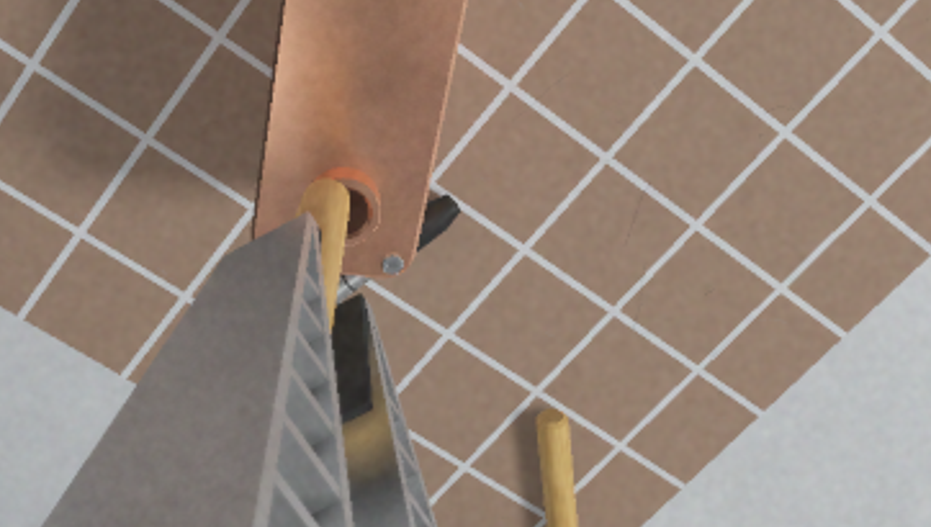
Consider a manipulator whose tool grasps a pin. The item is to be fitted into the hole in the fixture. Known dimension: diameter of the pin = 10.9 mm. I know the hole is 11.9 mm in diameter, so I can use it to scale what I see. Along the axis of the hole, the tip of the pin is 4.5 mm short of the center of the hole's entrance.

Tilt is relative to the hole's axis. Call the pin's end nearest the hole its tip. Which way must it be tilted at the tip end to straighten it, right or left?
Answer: left

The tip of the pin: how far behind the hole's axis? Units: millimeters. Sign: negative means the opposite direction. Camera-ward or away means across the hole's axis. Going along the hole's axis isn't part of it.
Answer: -5.4

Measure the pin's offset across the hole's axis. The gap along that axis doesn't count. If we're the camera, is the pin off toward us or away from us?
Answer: toward us

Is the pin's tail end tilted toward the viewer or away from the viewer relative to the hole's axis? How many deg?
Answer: toward, 10°
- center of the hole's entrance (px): (343, 213)
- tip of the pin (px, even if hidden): (326, 200)
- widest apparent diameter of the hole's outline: 51 px
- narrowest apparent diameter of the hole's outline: 46 px
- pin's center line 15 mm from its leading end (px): (322, 217)
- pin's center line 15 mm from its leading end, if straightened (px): (326, 229)
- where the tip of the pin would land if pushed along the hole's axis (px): (326, 192)
